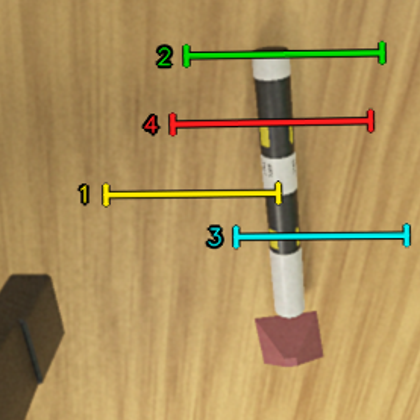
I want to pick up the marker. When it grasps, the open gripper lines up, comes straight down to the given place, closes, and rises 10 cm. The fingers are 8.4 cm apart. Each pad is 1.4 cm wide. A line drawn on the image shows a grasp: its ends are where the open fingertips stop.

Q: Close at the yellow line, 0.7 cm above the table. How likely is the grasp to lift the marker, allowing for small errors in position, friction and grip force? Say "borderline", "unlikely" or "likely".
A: unlikely
